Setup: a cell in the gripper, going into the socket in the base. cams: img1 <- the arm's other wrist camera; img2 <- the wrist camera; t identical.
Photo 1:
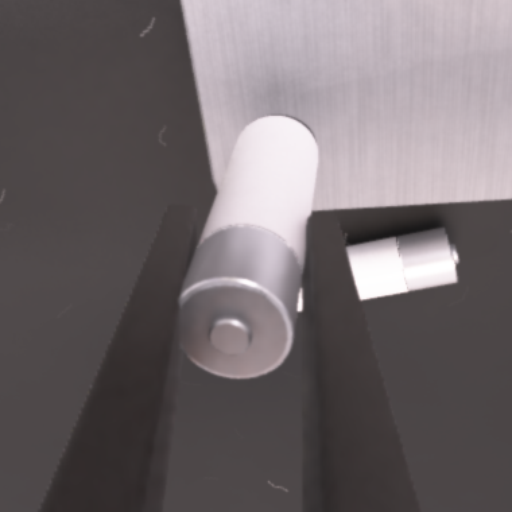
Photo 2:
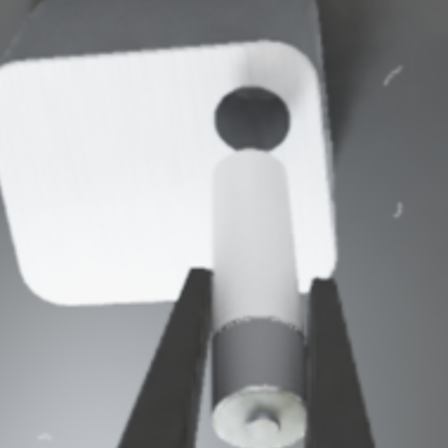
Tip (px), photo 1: (276, 153)
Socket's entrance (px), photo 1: (276, 148)
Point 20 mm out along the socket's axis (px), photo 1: (275, 215)
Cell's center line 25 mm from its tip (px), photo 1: (258, 224)
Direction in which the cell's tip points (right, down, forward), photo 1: [0.19, -0.45, 0.87]
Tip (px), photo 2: (249, 178)
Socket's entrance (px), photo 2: (252, 120)
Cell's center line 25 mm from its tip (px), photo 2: (254, 283)
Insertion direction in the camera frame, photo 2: [0.09, -0.37, 0.92]
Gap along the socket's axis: 10.6 mm
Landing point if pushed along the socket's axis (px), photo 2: (252, 149)
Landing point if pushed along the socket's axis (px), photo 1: (277, 120)

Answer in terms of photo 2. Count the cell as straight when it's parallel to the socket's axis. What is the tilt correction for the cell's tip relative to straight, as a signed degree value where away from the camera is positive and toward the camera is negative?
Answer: +9.7°

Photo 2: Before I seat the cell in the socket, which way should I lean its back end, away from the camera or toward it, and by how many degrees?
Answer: Toward the camera, by 9.7 degrees.

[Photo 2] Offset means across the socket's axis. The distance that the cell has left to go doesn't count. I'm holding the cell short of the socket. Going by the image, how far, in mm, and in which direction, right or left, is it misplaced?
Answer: 0.6 mm, right

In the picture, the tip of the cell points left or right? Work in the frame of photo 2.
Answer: left

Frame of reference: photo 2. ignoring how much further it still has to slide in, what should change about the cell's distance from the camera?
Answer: make it closer

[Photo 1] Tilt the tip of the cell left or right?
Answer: Left
